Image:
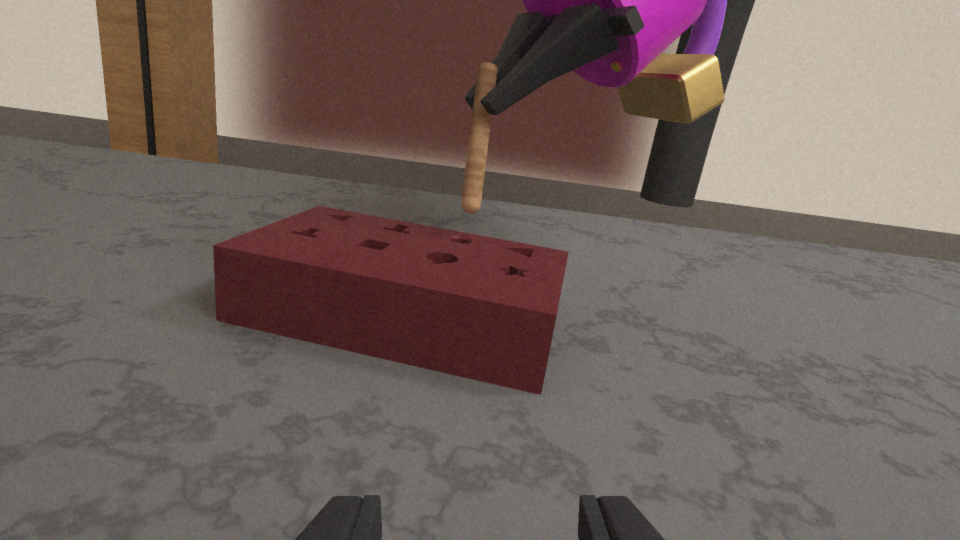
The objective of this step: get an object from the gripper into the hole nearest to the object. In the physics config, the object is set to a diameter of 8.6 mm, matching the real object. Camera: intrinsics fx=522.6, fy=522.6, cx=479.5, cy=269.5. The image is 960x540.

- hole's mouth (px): [460, 239]
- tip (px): [469, 213]
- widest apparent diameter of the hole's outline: 22 px
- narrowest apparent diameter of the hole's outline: 6 px
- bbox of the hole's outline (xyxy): [449, 236, 470, 242]
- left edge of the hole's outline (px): [449, 238]
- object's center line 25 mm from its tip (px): [476, 156]
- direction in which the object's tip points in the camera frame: [-0.12, 0.99, -0.03]
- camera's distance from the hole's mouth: 22.8 cm
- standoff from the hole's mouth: 11.8 mm
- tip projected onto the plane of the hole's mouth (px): [466, 239]
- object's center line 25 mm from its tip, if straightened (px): [477, 154]
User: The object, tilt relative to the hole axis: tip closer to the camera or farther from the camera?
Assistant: closer
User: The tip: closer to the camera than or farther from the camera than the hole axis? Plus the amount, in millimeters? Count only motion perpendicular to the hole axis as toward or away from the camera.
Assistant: 1.1 mm farther
